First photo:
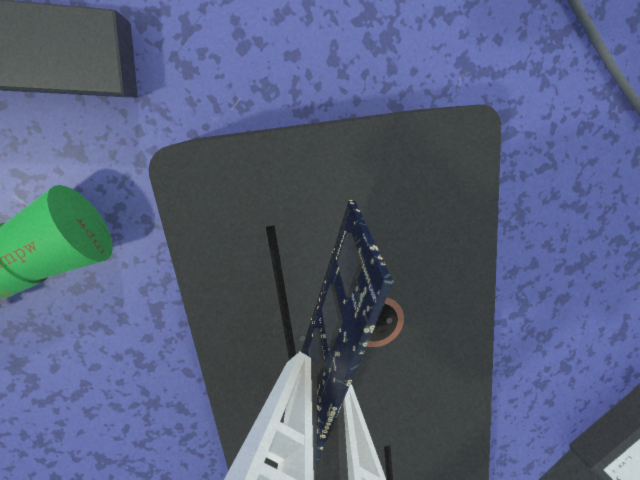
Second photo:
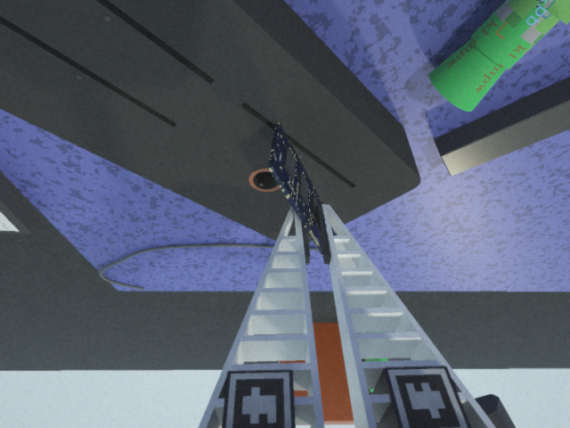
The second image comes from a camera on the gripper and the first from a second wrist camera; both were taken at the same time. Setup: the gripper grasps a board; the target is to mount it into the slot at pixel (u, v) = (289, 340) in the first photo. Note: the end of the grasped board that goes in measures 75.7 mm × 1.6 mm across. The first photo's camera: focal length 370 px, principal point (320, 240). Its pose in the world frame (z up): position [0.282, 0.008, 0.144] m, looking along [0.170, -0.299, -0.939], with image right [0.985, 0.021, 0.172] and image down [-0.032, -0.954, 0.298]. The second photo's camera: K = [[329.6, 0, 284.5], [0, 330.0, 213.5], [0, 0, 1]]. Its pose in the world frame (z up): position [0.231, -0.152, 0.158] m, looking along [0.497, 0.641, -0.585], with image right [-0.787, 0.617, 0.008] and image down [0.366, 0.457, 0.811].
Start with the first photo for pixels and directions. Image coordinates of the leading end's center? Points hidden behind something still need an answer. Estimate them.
(313, 319)
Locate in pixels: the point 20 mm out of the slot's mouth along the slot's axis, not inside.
(296, 381)
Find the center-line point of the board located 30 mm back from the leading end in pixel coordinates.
(325, 412)
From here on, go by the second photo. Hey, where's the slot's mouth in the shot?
(306, 151)
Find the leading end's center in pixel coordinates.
(311, 185)
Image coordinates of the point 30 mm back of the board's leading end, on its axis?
(311, 228)
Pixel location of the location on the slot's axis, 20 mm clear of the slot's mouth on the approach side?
(308, 182)
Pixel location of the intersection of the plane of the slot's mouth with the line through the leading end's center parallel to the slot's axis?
(310, 170)
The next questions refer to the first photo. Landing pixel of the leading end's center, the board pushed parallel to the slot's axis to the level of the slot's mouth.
(308, 303)
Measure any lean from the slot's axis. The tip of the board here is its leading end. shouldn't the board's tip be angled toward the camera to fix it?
no
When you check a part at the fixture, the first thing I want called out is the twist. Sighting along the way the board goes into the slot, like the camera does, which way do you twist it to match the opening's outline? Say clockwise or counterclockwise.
counterclockwise
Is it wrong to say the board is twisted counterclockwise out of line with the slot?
Yes
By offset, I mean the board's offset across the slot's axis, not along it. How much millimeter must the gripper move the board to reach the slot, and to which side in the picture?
8 mm to the left
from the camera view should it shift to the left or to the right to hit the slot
to the left
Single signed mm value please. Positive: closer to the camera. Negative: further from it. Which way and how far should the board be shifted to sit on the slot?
-11
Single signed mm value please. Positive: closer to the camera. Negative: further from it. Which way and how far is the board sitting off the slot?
11
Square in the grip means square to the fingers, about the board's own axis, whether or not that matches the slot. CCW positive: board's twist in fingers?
+27°
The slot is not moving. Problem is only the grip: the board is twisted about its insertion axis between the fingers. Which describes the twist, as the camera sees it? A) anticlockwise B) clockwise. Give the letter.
A
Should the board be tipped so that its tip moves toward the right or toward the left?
Its tip should move toward the left.
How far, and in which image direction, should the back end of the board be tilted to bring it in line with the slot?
6° to the right
